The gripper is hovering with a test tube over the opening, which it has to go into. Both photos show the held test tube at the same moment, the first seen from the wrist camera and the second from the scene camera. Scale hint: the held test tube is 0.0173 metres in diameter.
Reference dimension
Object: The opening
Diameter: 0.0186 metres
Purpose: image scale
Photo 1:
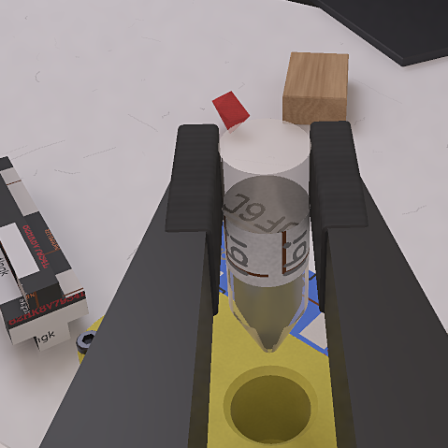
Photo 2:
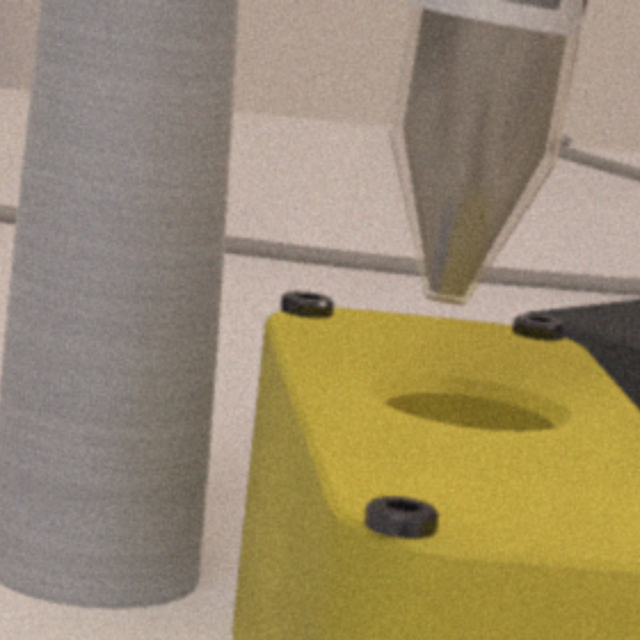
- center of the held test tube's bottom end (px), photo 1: [269, 345]
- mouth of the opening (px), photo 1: [270, 403]
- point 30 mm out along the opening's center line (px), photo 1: [268, 307]
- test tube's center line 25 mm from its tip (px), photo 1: [267, 267]
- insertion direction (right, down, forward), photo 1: [0.01, 0.86, 0.51]
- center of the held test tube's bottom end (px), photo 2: [445, 300]
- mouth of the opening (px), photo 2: [471, 402]
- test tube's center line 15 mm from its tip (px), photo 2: [471, 155]
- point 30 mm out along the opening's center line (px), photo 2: [510, 120]
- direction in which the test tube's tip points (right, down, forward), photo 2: [-0.18, 0.94, 0.29]
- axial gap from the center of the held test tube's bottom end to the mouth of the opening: 11.6 mm
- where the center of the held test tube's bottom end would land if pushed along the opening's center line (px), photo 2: [430, 408]
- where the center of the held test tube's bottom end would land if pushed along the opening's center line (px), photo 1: [270, 379]
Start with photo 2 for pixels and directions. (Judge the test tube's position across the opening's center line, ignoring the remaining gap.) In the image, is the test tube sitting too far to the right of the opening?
No
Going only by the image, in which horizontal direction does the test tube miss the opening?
Leftward
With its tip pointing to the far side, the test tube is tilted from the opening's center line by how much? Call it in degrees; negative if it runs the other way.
-2.8
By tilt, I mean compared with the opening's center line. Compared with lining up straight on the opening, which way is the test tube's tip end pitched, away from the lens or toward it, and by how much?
Toward the lens, 2.8°
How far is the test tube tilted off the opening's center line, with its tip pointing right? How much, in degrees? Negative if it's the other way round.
-2.5
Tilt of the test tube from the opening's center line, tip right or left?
left
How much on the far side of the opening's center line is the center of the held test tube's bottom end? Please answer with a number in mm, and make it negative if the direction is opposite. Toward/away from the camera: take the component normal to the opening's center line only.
-5.2
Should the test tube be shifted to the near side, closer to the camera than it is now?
No
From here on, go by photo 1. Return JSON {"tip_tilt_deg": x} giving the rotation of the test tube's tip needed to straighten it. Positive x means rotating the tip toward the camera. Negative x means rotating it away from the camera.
{"tip_tilt_deg": 3.8}
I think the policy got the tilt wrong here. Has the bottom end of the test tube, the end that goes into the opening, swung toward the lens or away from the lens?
away
